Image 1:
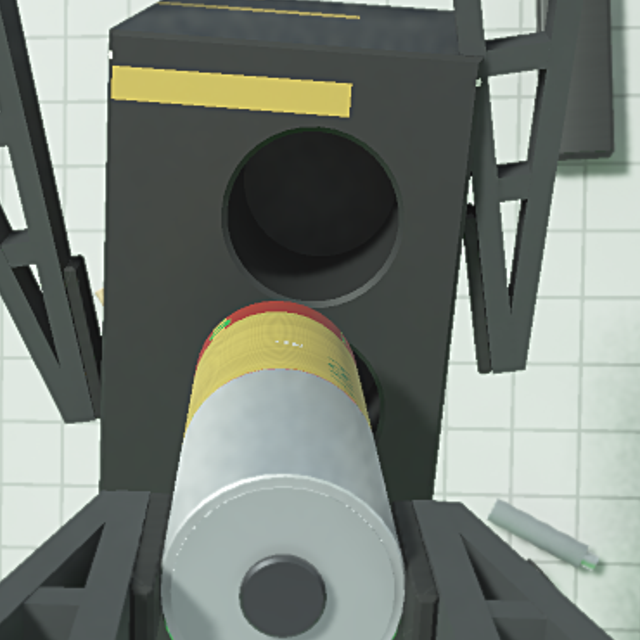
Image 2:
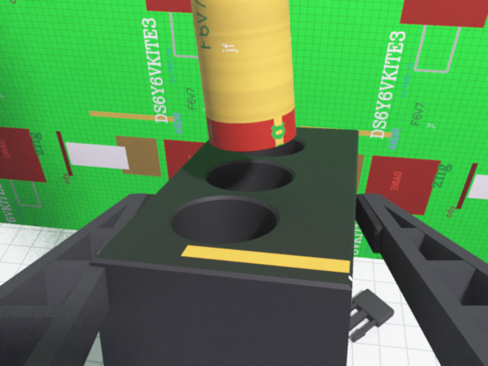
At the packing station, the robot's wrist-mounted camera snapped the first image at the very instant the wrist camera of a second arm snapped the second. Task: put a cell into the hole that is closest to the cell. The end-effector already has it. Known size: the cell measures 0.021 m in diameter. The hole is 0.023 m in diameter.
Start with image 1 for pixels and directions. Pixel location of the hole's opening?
(297, 410)

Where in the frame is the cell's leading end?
(276, 379)

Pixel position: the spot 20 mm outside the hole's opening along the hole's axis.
(289, 463)

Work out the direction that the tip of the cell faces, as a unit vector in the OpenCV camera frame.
[-0.01, -0.31, 0.95]

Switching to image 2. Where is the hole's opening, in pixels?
(249, 174)

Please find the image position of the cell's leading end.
(252, 136)

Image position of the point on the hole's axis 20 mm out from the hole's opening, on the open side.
(248, 99)

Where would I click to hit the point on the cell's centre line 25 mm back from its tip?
(242, 29)

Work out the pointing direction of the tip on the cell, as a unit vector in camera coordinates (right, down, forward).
[0.10, 0.91, 0.41]

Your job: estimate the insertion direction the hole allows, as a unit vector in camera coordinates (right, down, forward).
[0.01, 0.93, 0.36]

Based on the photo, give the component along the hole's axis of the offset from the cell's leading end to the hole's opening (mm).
13 mm

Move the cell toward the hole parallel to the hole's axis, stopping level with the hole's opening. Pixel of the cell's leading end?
(252, 187)

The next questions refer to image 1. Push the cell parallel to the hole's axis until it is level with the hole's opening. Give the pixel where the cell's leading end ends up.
(282, 349)

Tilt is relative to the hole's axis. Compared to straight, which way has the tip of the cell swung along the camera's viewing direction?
Away from the camera

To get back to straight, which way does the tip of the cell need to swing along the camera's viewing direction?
Toward the camera

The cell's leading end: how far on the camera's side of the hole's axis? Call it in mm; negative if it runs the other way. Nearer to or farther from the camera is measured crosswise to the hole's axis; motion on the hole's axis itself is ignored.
+8

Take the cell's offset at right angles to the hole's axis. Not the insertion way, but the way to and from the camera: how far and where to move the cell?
8 mm farther from the camera

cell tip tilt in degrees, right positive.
-4

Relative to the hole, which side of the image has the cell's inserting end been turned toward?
Left

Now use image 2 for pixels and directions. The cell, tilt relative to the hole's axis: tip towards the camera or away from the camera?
Away

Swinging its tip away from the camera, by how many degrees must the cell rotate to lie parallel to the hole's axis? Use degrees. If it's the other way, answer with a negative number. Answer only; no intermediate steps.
-3
